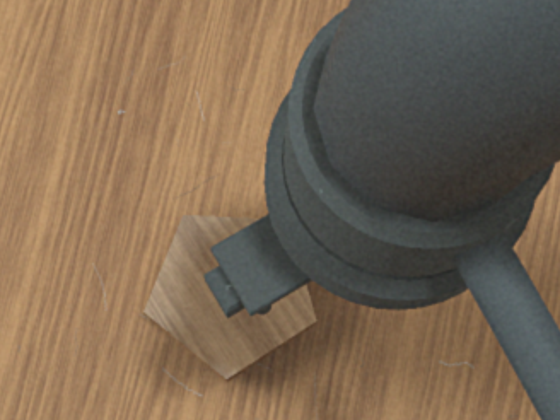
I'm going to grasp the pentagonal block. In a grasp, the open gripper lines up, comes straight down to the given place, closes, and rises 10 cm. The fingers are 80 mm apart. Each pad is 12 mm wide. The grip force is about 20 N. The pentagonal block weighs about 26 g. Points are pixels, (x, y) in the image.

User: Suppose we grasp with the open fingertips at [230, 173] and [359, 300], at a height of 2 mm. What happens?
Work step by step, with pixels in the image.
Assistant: Way in: clear.
The fingers overlap it by 10 mm from their tips.
They meet a corner or a slope.
That's too steep for friction to hold.
Answer: It slips out as the fingers close.
